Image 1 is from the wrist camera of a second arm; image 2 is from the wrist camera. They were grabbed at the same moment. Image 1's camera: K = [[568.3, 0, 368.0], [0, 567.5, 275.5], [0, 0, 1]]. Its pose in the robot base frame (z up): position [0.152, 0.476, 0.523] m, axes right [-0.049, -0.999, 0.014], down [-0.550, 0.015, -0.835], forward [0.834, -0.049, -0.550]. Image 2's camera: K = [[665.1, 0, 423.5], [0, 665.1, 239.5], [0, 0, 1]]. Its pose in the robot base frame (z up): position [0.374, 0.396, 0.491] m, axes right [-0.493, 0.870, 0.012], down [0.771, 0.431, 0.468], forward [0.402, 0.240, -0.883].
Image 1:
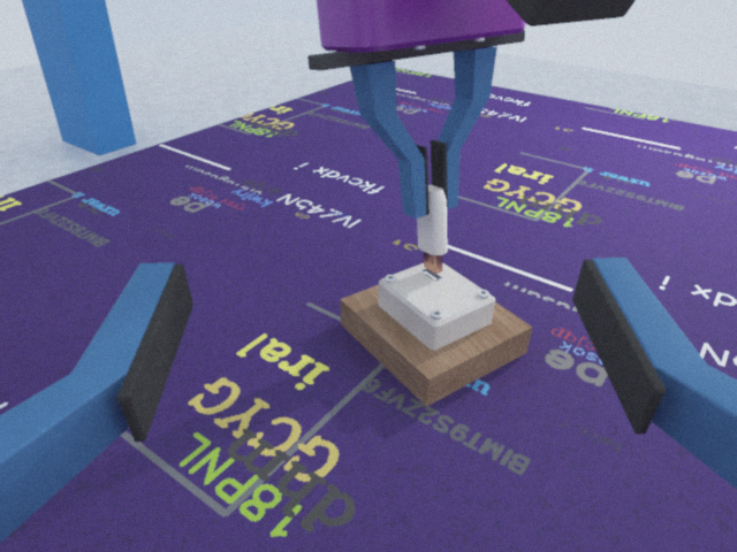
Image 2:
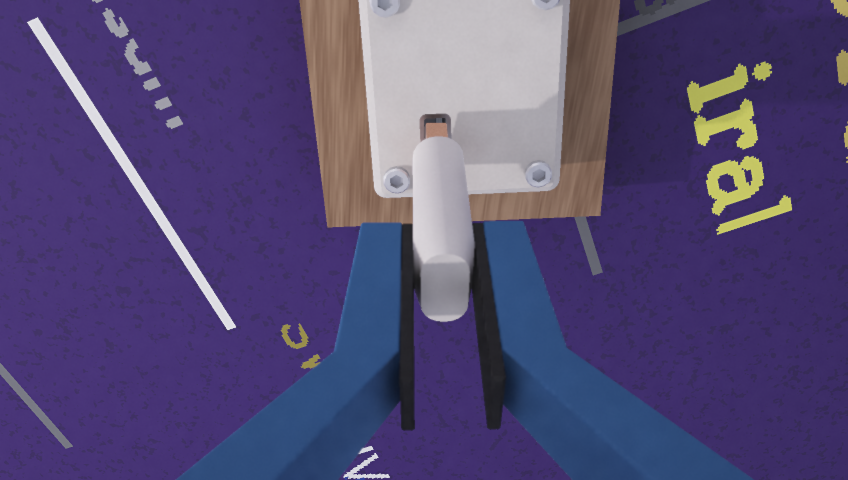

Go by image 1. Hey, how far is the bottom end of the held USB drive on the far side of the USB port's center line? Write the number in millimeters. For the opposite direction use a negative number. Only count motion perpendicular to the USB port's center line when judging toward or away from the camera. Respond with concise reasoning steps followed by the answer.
Image 1: tip at (433, 269), USB port at (431, 274)
Image 2: tip at (435, 147), USB port at (436, 145)
Let g be the gap along the axis, d the offset away from image 1's camera, and s the offset to the right in image 1
s ≈ 0.5 mm
In image 1 it looks 2.6 mm out along the axis: 0.84 g + 0.54 d = 2.6
In image 2 it looks 0.0 mm across the axis (right is positive): -0.71 d - 0.7 s = 0.0
Solving: g = 3.4 mm, d = -0.5 mm
Answer: -0.5

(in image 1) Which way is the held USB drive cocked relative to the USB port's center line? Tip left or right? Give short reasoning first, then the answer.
Tip at (433, 269)
30 mm back along its center line: (431, 218)
If it were straight, that would be at (437, 221)
The difference has a component of 6.2 px left
At about 1.89 px/mm, that's 6.2 / 1.89 = 3.3 mm
Its rear end leans asin(3.3 / 30) = 6° that way, so its tip points right
Answer: right

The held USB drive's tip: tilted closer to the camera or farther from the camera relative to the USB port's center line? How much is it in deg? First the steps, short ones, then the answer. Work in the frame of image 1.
If it were straight, the held USB drive would be seen about 58° from end-on
It's seen about 65° from end-on
Its rear end leans 65 - 58 = 7° farther from the camera, so its tip points closer to the camera
Answer: closer, 7 deg

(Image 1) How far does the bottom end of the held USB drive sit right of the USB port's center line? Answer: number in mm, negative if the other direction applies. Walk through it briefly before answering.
Tip at (433, 269), USB port at (431, 274)
Gap along the axis ≈ 3.4 mm
Pushed straight in, it lands at (432, 274)
Its miss has a component of 1.0 px right
Scale that way ≈ 1.79 px/mm
Offset = 1.0 / 1.79 = 0.6 mm
Answer: +0.6
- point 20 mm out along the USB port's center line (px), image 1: (434, 243)
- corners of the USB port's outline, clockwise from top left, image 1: (421, 270), (428, 267), (442, 277), (435, 280)
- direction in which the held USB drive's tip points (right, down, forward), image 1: [0.08, 0.90, 0.43]
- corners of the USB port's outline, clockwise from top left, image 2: (423, 118), (446, 117), (447, 170), (426, 171)
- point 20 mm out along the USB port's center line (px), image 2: (438, 179)
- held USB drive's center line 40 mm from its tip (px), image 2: (443, 262)
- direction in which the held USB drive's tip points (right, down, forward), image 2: [-0.02, -0.61, 0.80]
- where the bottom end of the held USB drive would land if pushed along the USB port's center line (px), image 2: (435, 142)
